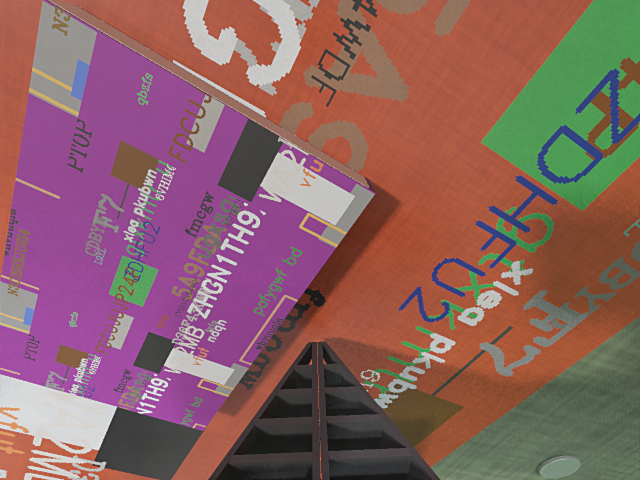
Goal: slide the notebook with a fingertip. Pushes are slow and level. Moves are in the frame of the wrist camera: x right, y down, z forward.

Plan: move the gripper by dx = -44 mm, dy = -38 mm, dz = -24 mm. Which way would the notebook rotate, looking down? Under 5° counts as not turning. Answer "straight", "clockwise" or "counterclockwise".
counterclockwise
